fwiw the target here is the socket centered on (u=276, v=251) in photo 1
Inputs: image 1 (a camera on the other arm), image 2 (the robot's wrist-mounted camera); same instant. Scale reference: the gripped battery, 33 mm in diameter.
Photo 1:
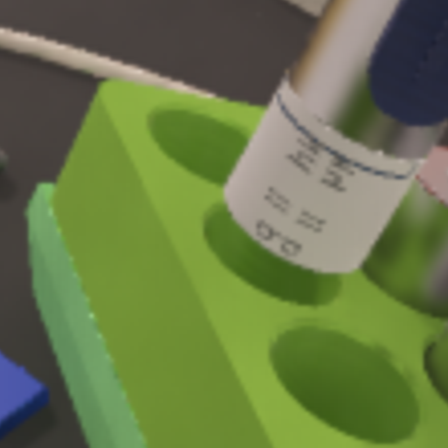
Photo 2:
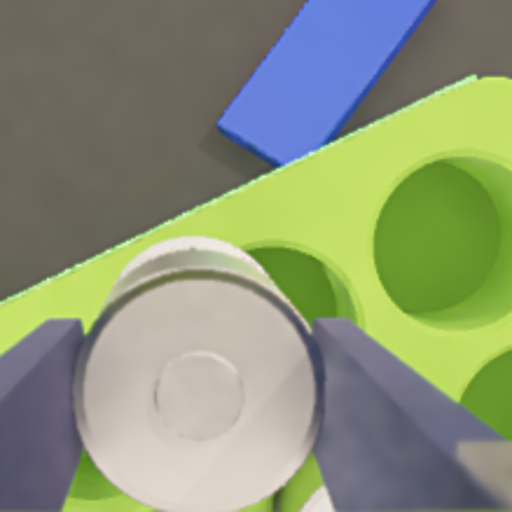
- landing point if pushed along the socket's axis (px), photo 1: [259, 284]
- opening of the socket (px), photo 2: [272, 333]
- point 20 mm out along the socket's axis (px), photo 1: [315, 182]
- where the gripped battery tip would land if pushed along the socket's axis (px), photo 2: [193, 315]
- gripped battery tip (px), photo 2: [193, 326]
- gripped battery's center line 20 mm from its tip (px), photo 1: [338, 147]
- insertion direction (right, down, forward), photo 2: [0.00, -0.17, 0.99]
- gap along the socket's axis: 17.1 mm
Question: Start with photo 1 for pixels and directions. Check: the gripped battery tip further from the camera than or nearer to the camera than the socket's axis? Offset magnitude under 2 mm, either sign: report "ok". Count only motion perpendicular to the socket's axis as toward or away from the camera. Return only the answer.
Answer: nearer
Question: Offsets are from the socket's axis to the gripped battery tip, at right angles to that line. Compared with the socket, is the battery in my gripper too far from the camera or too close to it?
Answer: It's too close to the camera.
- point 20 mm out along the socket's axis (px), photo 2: [280, 347]
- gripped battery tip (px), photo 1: [294, 223]
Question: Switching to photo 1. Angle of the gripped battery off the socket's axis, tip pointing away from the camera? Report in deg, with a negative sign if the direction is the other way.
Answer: -1
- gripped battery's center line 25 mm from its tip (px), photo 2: [195, 348]
